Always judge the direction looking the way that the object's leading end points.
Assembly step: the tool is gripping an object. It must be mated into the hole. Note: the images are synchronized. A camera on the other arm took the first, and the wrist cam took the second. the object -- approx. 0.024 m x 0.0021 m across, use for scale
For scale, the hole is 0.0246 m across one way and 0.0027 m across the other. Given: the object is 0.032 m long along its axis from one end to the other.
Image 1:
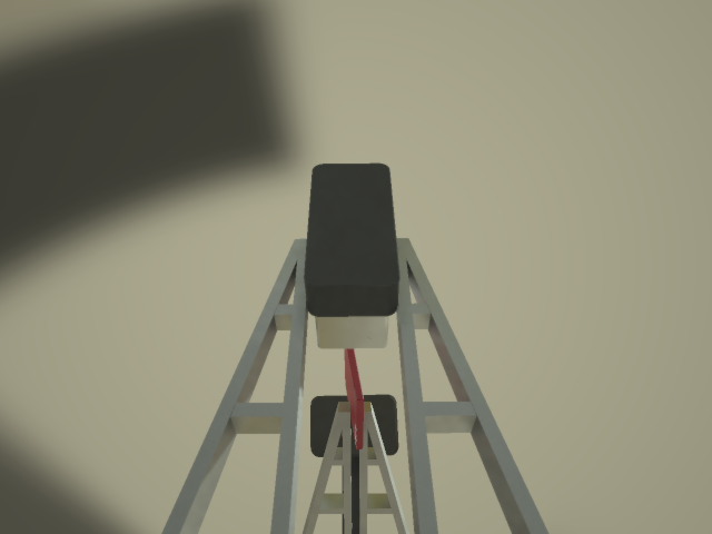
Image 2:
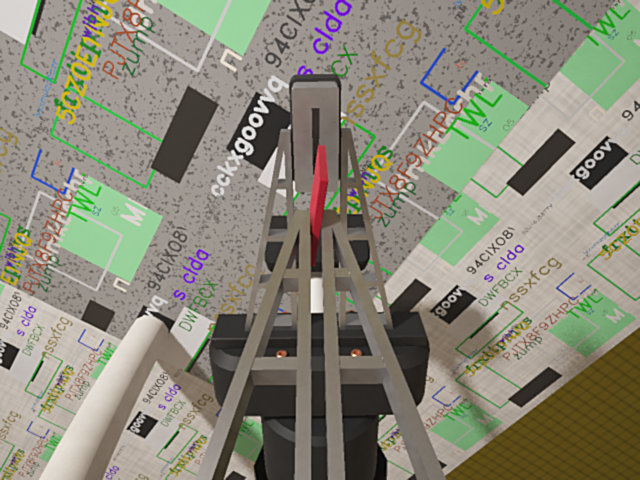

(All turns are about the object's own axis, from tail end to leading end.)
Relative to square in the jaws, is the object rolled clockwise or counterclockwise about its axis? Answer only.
clockwise
